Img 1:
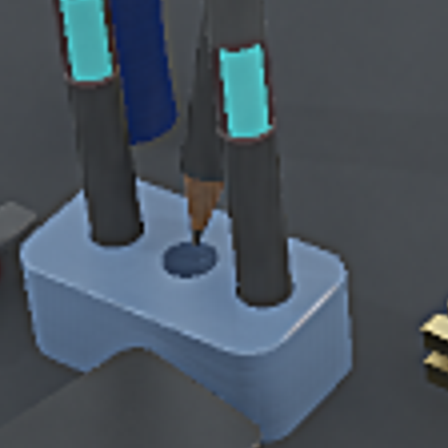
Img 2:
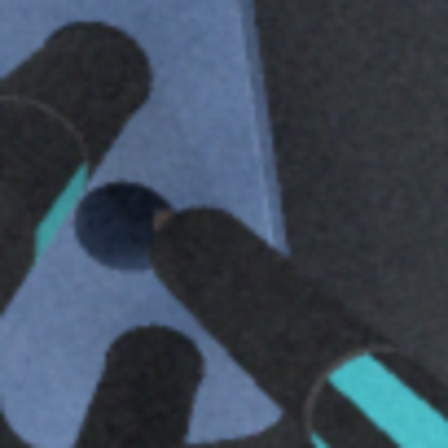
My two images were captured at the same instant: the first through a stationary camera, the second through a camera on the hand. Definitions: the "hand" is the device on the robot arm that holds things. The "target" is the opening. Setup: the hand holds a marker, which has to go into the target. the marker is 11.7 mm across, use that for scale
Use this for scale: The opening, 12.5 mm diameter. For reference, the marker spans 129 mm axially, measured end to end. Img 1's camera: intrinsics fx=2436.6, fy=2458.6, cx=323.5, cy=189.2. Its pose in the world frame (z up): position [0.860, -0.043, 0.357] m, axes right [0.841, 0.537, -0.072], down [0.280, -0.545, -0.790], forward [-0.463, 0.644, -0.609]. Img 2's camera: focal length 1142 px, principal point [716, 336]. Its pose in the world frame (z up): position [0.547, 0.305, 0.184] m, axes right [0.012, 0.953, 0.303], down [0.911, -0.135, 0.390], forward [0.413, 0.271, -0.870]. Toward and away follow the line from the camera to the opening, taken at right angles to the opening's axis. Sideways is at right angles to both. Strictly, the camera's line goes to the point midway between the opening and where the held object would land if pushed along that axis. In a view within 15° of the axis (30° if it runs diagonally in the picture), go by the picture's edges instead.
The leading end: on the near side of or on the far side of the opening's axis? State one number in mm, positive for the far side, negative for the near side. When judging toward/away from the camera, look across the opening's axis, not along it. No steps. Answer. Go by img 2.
-3.5
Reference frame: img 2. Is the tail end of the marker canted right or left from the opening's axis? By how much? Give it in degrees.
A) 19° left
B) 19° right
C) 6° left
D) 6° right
B
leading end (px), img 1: [195, 244]
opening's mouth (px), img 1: [189, 259]
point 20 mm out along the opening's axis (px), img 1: [179, 185]
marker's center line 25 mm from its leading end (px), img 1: [211, 137]
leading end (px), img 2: [160, 214]
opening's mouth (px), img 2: [127, 227]
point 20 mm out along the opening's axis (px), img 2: [102, 280]
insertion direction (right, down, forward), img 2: [-0.30, -0.39, 0.87]
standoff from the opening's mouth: 0.3 mm
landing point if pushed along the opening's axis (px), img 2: [160, 213]
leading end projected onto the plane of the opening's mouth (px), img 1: [195, 246]
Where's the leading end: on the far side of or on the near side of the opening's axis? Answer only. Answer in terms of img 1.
far side
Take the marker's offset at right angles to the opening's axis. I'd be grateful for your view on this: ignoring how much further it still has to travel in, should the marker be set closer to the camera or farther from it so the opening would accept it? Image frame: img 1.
closer
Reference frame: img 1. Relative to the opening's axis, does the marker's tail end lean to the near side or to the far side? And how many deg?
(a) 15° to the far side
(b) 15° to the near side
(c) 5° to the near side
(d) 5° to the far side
a
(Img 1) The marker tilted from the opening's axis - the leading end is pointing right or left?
left
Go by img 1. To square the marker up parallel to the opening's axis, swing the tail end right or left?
left
